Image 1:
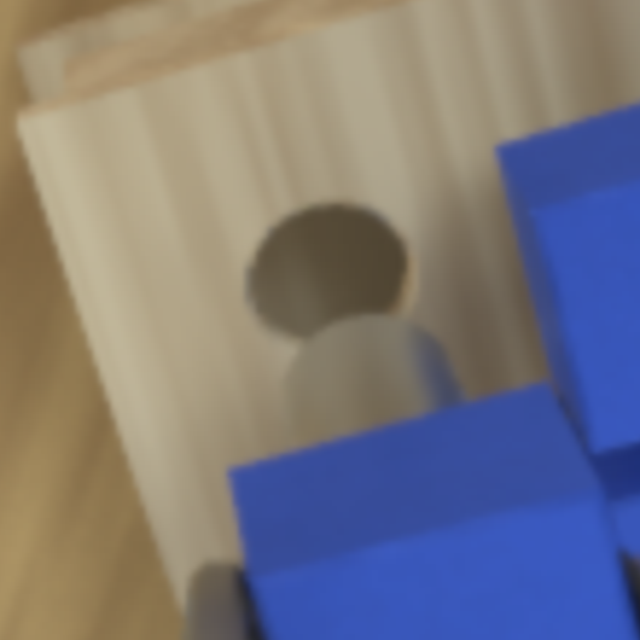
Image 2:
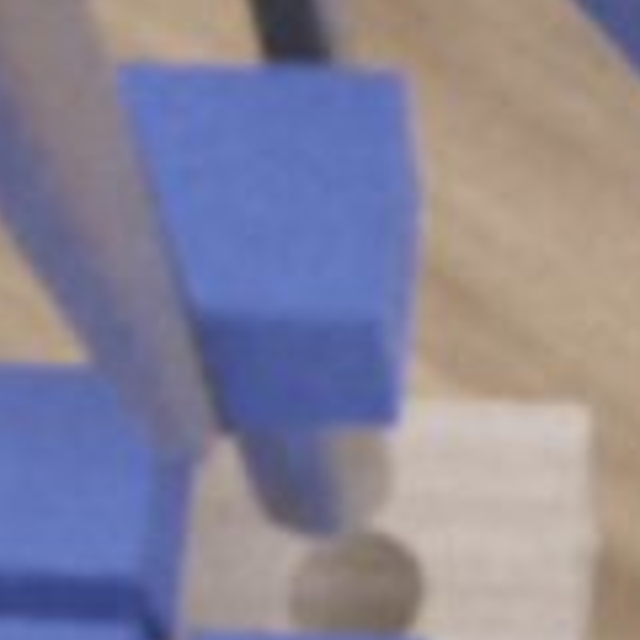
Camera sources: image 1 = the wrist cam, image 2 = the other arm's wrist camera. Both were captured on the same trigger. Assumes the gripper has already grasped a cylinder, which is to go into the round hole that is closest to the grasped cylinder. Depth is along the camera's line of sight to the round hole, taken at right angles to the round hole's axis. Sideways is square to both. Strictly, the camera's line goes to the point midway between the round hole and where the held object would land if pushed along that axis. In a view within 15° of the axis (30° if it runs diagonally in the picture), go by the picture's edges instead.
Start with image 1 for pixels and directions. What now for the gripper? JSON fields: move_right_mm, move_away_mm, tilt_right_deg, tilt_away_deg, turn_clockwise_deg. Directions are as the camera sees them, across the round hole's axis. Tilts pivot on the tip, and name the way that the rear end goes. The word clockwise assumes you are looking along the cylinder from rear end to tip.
{"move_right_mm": -0.1, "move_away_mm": 0.1, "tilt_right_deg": 0, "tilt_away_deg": 0, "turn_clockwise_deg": 0}
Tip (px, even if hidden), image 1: (367, 389)
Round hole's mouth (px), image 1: (331, 282)
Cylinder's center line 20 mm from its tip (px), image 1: (412, 525)
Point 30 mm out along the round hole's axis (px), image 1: (388, 457)
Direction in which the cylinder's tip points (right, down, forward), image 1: [0.05, -0.41, 0.91]
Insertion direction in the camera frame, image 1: [0.05, -0.41, 0.91]
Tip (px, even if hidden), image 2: (323, 478)
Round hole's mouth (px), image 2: (352, 589)
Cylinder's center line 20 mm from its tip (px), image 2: (286, 340)
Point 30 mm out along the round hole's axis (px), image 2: (304, 409)
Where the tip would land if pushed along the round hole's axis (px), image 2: (353, 590)
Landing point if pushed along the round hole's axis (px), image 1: (331, 280)
